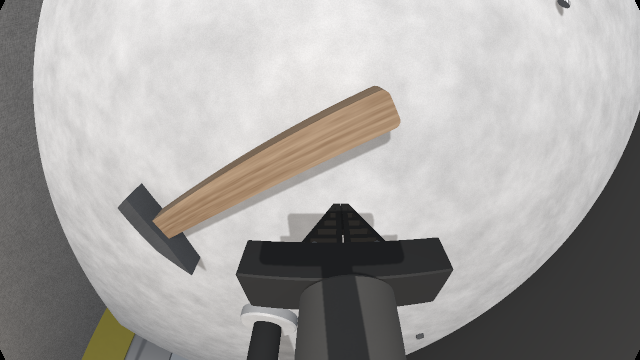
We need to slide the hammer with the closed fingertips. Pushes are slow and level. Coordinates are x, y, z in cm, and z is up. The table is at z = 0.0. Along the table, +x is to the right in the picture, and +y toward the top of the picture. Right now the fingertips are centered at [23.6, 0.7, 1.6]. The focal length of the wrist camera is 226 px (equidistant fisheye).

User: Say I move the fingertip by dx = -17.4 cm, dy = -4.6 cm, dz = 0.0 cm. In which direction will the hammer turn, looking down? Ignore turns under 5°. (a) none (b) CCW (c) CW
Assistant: a

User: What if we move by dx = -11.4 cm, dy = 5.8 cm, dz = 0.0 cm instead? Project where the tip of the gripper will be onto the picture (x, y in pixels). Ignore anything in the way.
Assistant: [186, 137]

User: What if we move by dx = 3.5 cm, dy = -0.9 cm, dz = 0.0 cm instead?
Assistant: [383, 215]
